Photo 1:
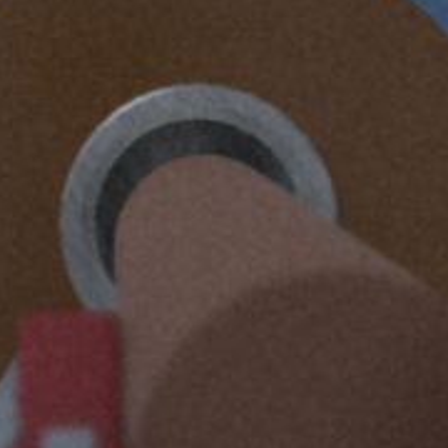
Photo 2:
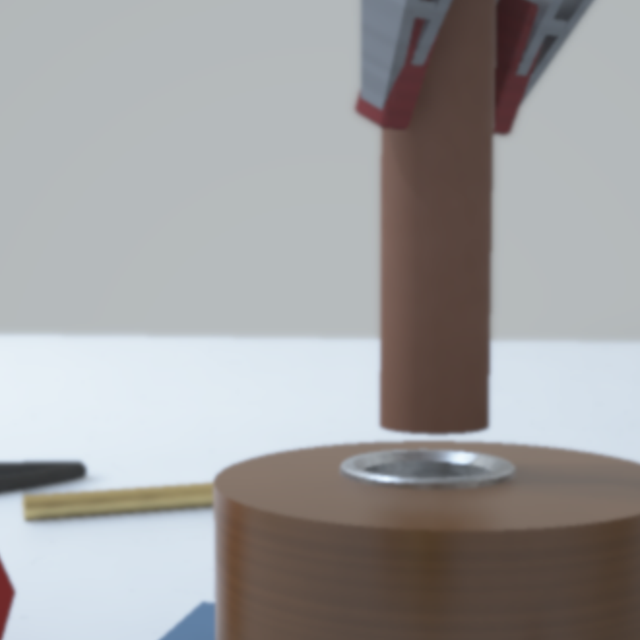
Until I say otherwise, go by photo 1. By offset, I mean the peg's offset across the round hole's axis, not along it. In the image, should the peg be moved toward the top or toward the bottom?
Top
